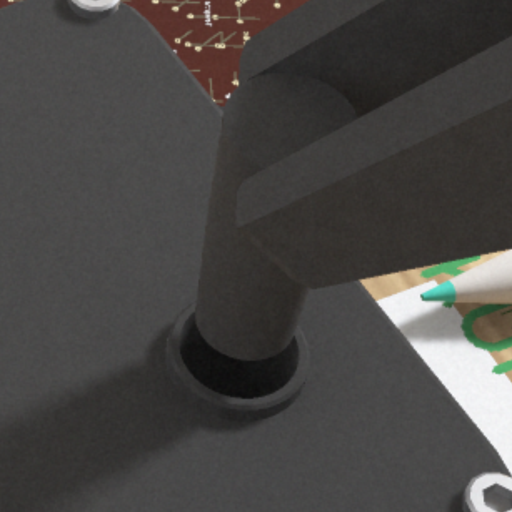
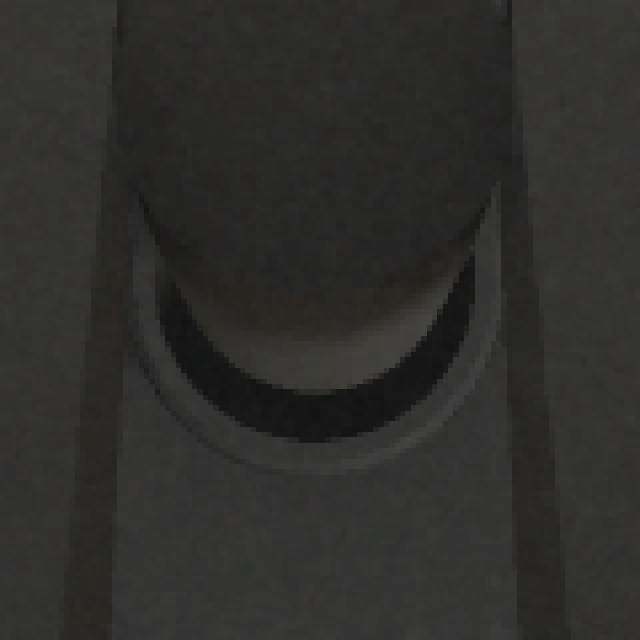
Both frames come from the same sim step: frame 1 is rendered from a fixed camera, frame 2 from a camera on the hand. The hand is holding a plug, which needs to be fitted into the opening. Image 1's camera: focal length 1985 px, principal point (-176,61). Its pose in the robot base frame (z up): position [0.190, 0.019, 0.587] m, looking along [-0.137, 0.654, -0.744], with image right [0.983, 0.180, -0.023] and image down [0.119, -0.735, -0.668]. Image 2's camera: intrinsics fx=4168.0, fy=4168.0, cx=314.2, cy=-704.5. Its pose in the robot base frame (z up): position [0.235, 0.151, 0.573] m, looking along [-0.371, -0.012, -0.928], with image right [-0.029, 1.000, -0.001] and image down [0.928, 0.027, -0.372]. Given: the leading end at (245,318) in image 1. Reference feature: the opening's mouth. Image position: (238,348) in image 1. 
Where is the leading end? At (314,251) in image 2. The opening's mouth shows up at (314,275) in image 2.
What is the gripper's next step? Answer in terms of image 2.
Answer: It's lined up and straight, so guide it straight in.
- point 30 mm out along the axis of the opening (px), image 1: (277,183)
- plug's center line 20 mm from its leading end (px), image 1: (271,208)
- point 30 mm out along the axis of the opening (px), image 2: (313,144)
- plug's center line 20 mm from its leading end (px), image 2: (314,163)
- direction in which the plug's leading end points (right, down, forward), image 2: [0.00, 0.37, 0.93]
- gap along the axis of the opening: 5.8 mm
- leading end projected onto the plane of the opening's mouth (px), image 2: (314,273)
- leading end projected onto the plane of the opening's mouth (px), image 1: (238,347)
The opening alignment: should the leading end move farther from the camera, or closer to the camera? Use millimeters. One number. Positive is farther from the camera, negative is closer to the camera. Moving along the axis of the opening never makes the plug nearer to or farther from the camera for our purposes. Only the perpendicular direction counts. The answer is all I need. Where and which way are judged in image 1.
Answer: 0.0
